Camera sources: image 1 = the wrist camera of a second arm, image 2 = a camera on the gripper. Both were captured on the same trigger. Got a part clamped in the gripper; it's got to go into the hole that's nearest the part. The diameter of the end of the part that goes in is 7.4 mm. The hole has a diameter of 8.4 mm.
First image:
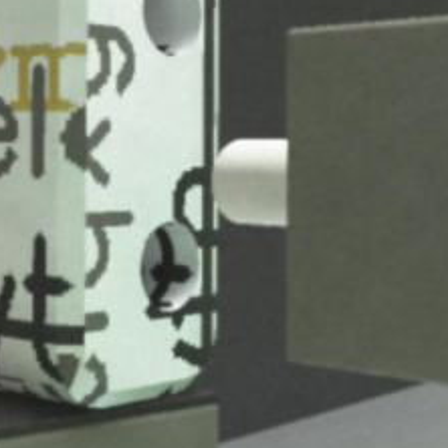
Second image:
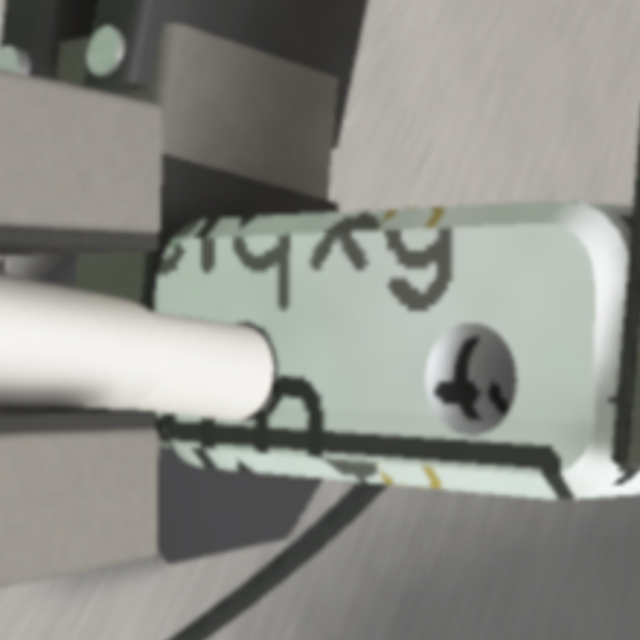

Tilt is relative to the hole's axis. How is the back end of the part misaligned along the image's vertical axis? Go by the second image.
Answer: Tilted up
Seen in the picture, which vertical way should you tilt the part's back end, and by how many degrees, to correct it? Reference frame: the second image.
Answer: Down, 6°
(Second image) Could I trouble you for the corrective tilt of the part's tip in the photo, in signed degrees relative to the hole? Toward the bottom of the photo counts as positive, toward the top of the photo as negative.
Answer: -6°
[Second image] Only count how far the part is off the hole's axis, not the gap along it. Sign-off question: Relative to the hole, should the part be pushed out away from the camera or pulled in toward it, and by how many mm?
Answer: Out away from the camera, 8 mm
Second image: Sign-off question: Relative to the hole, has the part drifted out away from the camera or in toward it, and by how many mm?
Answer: In toward the camera, 8 mm
